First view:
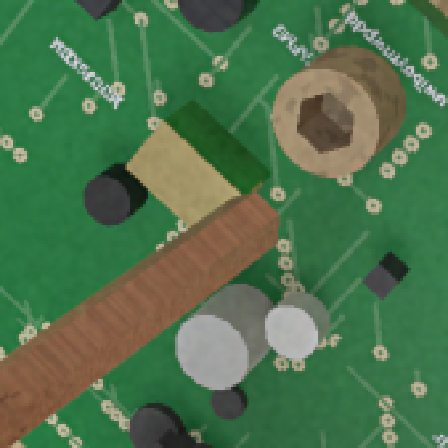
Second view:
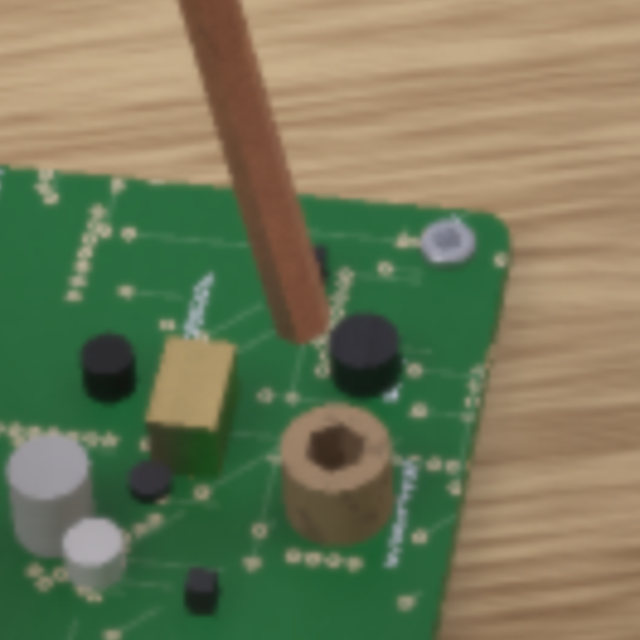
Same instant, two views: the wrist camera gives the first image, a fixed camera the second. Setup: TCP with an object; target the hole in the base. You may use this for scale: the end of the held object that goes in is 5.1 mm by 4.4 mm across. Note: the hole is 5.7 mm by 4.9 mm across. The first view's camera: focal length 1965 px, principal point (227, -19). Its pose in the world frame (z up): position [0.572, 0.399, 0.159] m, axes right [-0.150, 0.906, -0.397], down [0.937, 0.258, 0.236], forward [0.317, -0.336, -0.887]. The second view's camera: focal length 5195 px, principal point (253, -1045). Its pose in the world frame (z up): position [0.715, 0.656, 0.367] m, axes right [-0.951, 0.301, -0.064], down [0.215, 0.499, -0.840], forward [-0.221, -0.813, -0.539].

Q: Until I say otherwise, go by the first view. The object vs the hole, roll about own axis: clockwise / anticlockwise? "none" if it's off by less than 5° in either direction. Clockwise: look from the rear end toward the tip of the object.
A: none
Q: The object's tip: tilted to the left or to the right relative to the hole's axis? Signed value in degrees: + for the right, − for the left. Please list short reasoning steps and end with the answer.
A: Tip at (257, 218)
20 mm back along its center line: (100, 333)
If it were straight, that would be at (144, 319)
The difference has a component of 48.3 px to the left
At about 13.24 px/mm, that's 48.3 / 13.24 = 3.6 mm
Its rear end leans asin(3.6 / 20) = 10° that way, so its tip points to the right
Answer: 10
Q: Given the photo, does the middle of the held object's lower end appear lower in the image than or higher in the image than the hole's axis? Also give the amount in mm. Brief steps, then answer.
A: Tip at (257, 218), hole at (325, 123)
Gap along the axis ≈ 17.2 mm
Pushed straight in, it lands at (334, 149)
Its miss has a component of 25.2 px toward the bottom of the picture
Scale that way ≈ 11.11 px/mm
Offset = 25.2 / 11.11 = 2.3 mm
Answer: lower, 2.3 mm
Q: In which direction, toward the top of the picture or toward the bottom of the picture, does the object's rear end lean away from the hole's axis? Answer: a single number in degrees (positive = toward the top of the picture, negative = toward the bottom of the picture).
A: -5
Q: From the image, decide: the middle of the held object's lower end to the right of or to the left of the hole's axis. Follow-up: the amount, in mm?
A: right, 0.9 mm
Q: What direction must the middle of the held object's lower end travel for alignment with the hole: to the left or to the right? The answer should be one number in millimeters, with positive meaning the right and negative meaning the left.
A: -0.9
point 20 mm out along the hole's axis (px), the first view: (232, 202)
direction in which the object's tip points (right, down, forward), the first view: [0.56, -0.30, 0.77]
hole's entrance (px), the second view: (335, 447)
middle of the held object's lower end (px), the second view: (305, 327)
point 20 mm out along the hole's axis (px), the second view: (322, 288)
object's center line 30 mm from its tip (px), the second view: (224, 52)
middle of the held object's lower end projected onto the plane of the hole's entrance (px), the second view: (316, 464)
